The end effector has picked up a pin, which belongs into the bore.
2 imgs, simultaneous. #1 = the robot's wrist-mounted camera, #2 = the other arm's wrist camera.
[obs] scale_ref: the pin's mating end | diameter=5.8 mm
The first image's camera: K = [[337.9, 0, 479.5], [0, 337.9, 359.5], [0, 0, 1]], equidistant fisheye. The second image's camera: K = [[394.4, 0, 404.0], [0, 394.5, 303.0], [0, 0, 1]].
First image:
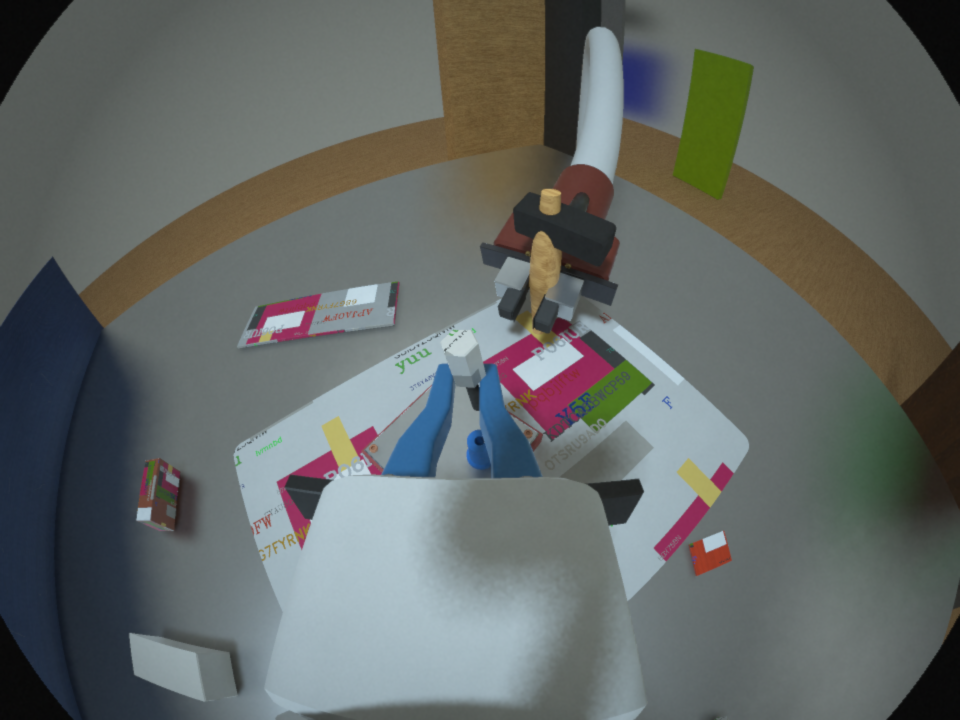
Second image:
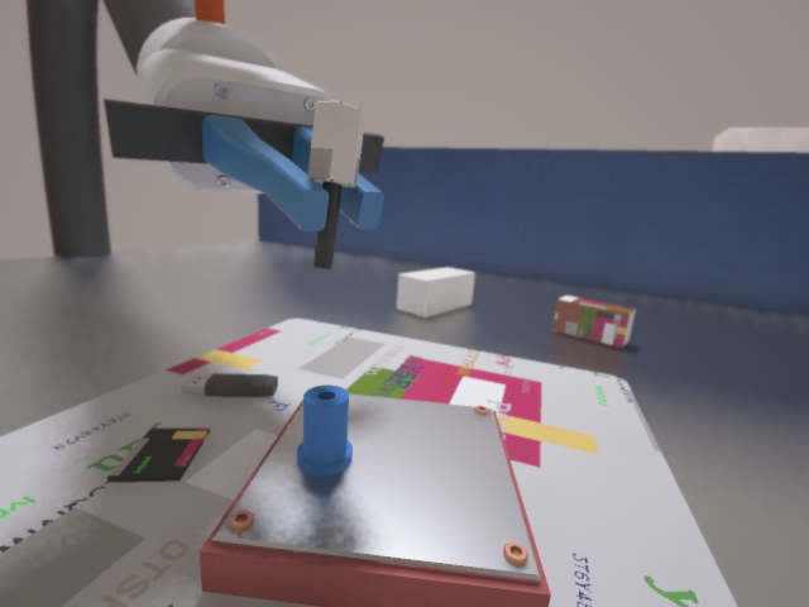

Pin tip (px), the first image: (478, 405)
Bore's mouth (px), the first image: (479, 440)
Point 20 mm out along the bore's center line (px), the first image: (477, 425)
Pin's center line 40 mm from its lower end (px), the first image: (461, 352)
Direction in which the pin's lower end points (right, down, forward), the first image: [0.15, 0.62, 0.77]
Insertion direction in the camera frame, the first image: [0.05, 0.62, 0.78]
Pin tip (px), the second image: (322, 267)
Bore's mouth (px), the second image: (326, 395)
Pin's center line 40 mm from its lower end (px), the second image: (338, 131)
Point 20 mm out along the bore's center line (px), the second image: (328, 338)
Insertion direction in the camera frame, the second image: [-0.07, 0.97, 0.24]
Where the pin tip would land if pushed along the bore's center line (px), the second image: (319, 394)
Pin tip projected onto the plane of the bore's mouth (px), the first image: (482, 443)
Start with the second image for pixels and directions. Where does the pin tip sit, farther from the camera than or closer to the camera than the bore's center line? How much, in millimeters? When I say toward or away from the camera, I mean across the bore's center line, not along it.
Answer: Farther, 1 mm
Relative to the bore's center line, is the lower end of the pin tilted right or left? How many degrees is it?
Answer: Left, 5°
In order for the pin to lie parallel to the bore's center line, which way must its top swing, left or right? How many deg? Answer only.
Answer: Left, 5°
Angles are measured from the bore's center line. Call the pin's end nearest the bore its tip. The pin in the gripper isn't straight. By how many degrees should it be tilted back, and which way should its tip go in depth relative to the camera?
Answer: 3°, tip away from the camera
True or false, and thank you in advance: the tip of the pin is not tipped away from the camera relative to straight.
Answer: True
